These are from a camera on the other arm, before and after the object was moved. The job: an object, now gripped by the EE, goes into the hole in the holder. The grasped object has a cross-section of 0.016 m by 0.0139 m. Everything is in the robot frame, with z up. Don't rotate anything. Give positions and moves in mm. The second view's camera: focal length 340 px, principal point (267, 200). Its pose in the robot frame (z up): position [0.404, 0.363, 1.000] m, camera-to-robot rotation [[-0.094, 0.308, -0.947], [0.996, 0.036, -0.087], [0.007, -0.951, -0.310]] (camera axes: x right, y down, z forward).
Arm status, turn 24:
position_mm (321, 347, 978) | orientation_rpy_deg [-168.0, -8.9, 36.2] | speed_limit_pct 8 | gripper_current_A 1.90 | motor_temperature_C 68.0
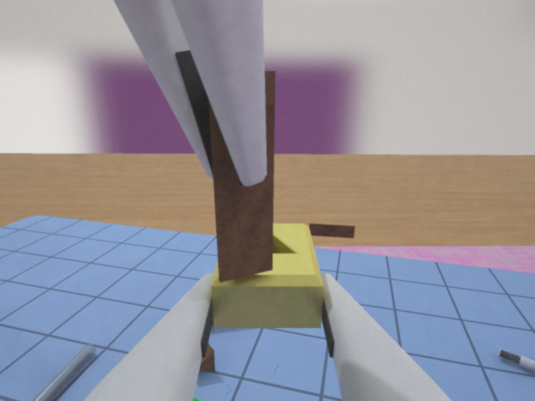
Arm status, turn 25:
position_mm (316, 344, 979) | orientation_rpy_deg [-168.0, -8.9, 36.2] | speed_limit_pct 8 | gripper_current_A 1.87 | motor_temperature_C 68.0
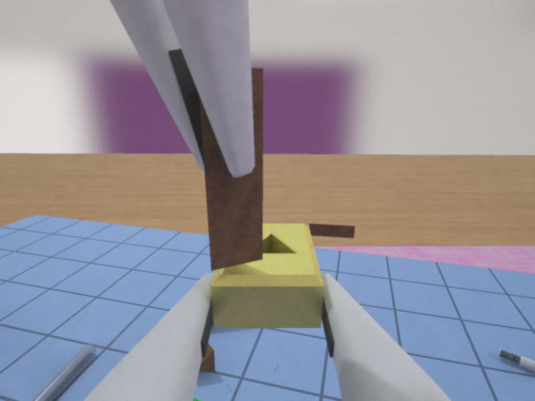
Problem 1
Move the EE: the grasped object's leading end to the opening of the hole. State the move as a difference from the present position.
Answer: (-15, 11, -3)
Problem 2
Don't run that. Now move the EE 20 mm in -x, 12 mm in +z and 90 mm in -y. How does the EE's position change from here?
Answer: (-20, -90, 12)
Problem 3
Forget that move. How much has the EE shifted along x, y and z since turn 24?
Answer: (-5, -3, 1)
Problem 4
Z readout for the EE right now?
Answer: 979
